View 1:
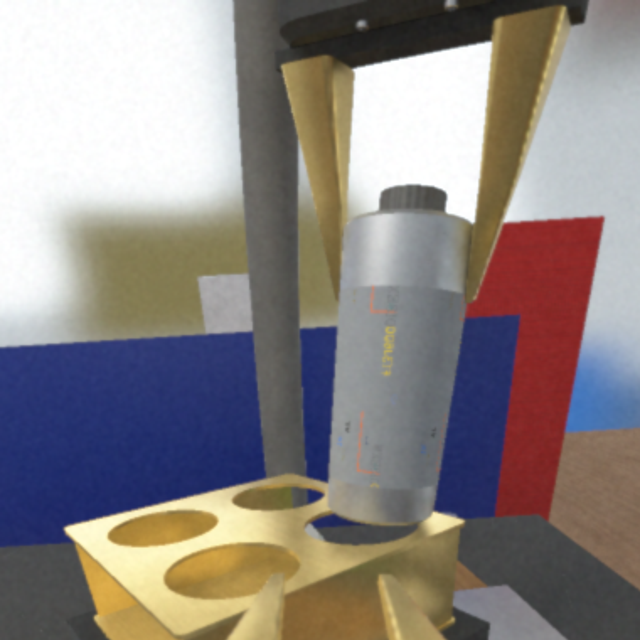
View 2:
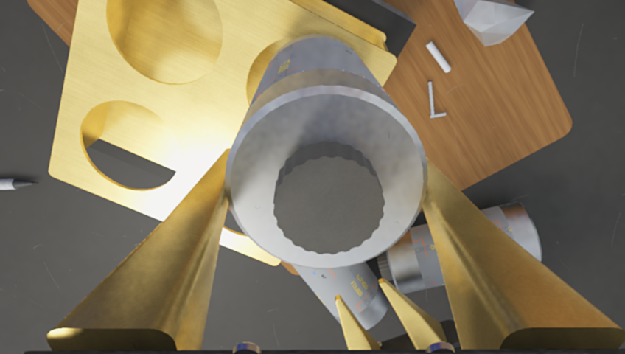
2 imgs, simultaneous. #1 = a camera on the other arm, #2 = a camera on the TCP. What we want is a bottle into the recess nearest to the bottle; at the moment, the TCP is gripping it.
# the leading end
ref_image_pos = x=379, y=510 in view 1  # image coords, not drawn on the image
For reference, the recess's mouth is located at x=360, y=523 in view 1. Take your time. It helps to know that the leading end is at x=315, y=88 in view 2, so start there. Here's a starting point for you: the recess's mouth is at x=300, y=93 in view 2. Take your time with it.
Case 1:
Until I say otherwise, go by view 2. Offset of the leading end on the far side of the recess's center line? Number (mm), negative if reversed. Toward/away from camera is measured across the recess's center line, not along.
-8
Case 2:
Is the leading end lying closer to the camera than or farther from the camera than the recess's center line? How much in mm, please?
8 mm closer
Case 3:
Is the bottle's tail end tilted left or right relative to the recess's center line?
Right
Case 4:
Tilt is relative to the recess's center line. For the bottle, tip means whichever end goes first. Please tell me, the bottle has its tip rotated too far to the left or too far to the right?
Too far to the left.
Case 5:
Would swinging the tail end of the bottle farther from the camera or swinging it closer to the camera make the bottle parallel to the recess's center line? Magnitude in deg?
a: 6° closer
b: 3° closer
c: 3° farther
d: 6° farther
d
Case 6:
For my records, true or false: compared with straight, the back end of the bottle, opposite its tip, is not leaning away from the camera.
True
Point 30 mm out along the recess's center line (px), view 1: x=360, y=474
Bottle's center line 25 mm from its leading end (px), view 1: x=383, y=468
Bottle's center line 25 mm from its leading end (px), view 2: x=316, y=98
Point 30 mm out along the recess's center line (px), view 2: x=296, y=110
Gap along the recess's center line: 7 mm
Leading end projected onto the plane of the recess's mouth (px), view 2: x=316, y=84
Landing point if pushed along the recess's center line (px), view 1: x=379, y=522
